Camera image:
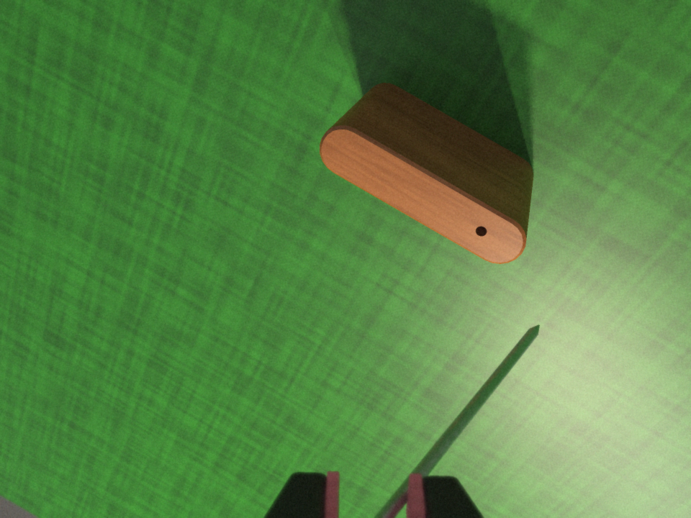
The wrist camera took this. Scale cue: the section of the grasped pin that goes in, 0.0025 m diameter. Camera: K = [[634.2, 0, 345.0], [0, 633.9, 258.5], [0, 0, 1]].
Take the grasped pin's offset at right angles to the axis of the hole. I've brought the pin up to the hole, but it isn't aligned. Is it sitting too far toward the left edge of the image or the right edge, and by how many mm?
The right edge, 18 mm
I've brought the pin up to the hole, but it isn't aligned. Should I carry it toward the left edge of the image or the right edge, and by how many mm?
The left edge, 18 mm
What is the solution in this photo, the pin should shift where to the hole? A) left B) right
A
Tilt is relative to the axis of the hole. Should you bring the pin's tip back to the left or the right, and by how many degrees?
The left, 19°
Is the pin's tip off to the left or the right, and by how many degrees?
The right, 19°
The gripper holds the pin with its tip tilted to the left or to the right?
The tip is tilted to the right.
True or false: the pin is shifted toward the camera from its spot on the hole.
False
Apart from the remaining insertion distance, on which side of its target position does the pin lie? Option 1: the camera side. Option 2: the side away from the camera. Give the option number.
2
